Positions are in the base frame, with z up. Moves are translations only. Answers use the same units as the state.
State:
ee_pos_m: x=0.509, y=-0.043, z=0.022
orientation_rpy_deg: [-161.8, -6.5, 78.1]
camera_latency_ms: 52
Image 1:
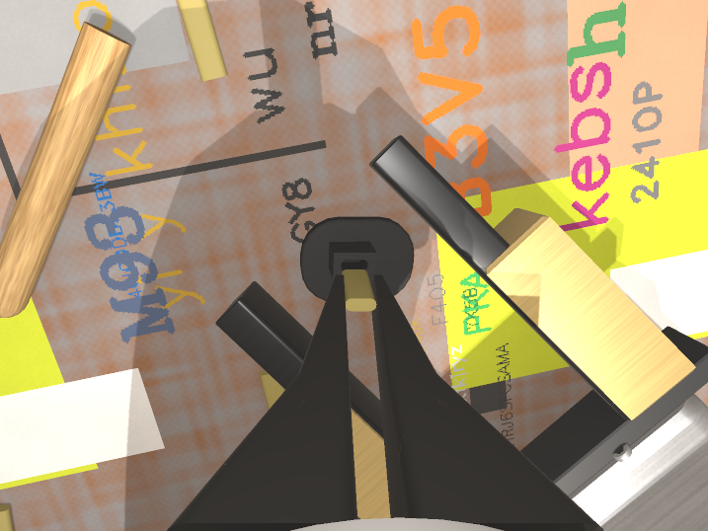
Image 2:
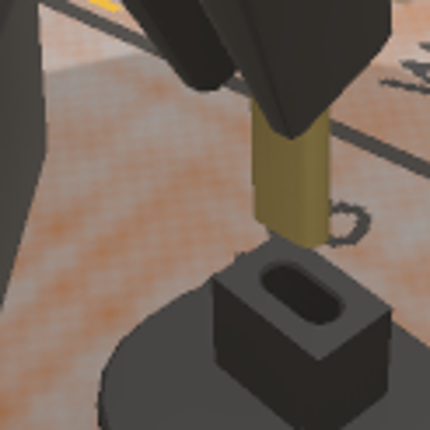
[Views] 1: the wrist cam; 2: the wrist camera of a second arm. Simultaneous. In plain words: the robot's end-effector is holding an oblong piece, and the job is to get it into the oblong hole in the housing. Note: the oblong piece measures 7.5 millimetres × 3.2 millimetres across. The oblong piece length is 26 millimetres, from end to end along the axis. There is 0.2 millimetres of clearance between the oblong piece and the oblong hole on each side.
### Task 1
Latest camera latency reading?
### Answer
52 ms
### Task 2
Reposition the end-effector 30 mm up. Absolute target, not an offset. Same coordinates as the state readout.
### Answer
x=0.509, y=-0.043, z=0.052
